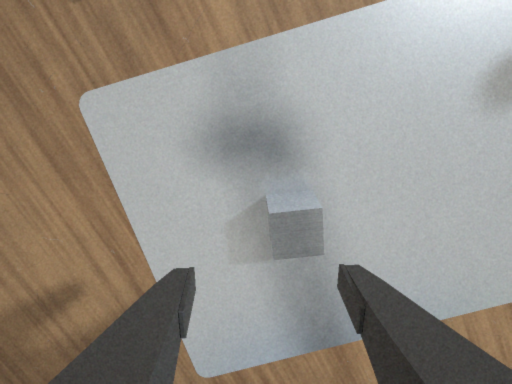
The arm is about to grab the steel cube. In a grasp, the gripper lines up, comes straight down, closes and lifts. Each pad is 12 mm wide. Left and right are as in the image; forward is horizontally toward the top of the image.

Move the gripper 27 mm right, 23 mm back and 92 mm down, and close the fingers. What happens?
It's held firmly, and lifts cleanly.

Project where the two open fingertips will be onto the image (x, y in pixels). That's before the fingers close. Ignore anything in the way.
(250, 232) and (340, 231)

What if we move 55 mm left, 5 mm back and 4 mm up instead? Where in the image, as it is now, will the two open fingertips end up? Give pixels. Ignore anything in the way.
(69, 295) and (217, 291)

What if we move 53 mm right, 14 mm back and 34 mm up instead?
(326, 356) and (493, 351)

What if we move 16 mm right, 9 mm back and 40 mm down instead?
(232, 252) and (346, 250)

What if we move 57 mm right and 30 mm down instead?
(309, 244) and (428, 242)

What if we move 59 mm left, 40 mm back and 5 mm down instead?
(81, 344) and (212, 341)

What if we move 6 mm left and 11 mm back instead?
(184, 299) and (323, 296)

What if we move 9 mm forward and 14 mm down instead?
(197, 245) and (331, 243)

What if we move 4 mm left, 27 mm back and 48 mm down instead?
(200, 272) and (308, 269)
